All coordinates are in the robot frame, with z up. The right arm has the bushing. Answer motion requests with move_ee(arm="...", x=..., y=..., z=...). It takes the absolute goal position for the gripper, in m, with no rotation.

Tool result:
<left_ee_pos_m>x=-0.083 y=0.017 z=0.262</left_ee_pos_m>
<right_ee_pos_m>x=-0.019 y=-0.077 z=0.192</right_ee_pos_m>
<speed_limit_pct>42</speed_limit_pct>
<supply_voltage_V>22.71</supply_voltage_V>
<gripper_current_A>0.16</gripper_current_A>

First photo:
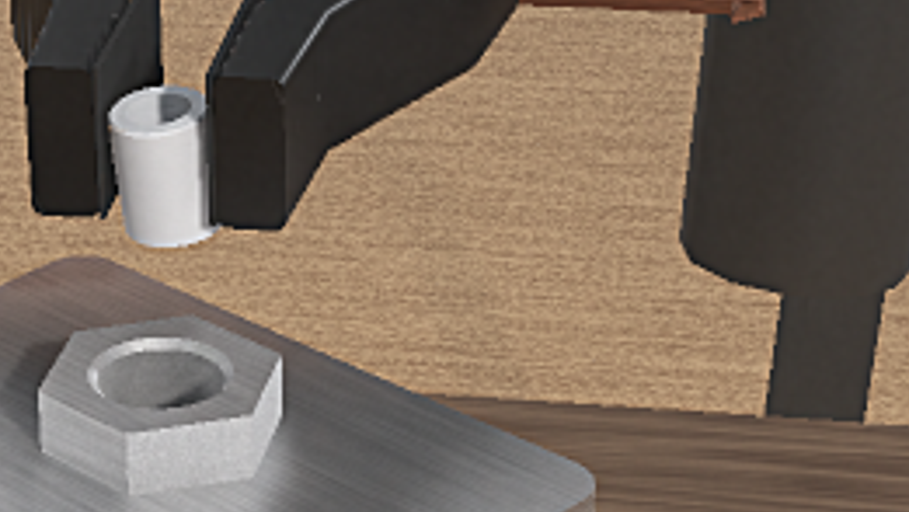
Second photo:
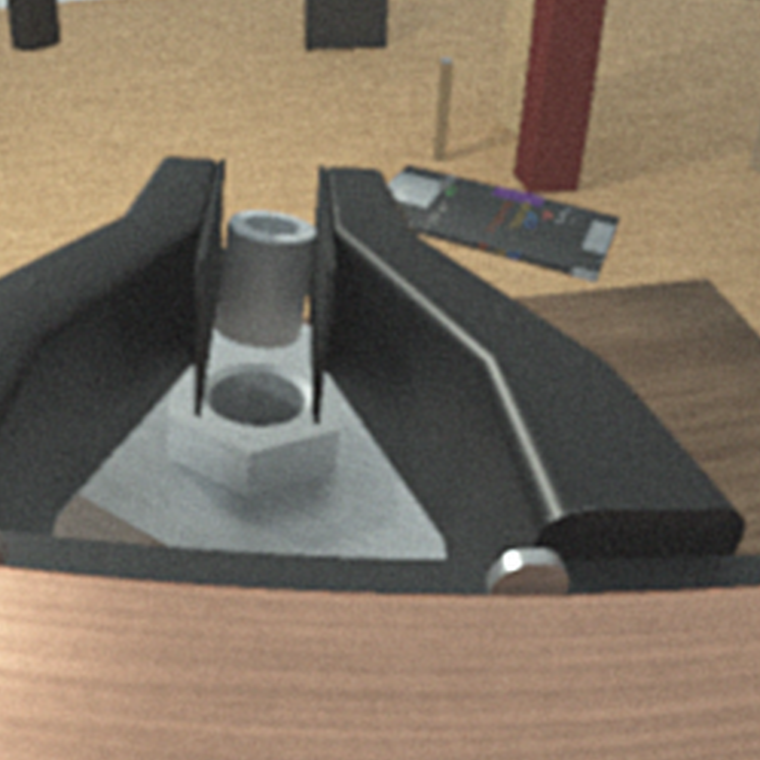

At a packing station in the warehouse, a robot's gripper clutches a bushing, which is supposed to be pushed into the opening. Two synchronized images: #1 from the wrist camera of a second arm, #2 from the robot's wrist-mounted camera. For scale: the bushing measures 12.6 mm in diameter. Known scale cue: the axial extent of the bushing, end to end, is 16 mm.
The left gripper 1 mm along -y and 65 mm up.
move_ee(arm="left", x=-0.083, y=0.016, z=0.327)
